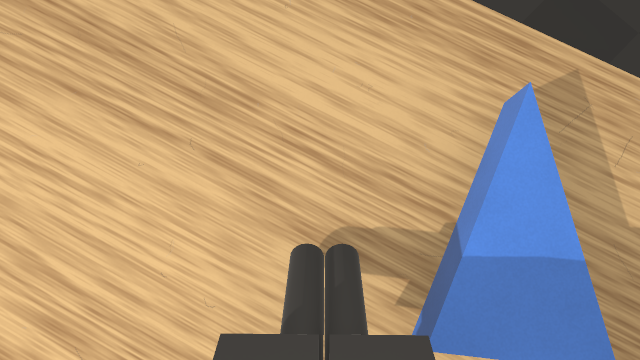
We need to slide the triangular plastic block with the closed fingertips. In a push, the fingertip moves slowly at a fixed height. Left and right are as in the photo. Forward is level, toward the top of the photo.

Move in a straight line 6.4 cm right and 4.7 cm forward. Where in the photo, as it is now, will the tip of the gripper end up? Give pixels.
(523, 109)

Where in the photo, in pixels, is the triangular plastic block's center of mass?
(510, 261)

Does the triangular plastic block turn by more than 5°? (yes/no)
yes
